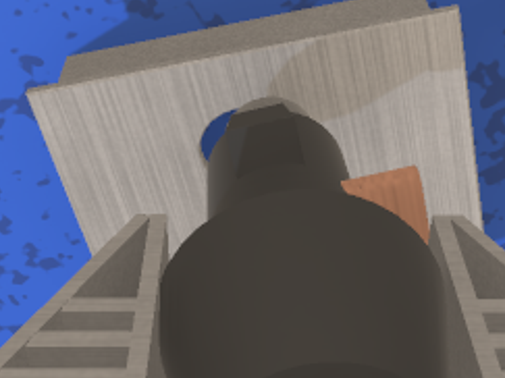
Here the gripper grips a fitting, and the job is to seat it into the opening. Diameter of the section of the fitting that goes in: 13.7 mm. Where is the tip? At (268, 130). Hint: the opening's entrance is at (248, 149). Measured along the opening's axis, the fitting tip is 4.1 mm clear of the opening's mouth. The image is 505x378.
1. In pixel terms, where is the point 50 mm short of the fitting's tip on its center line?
(304, 341)

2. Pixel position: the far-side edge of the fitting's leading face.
(269, 162)

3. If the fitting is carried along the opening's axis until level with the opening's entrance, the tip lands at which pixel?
(267, 115)

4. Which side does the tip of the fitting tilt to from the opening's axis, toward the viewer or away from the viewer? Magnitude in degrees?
away, 9 degrees

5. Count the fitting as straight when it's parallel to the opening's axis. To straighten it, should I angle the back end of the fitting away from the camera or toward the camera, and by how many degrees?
Away from the camera, 9 degrees

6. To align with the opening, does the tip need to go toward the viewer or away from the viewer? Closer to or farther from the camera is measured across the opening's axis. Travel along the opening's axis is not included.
away

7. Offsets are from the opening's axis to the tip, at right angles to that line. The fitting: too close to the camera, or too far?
Too close

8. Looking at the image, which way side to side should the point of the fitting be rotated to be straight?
Right

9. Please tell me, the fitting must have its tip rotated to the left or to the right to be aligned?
To the right.

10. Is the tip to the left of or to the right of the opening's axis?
right

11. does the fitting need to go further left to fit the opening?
yes
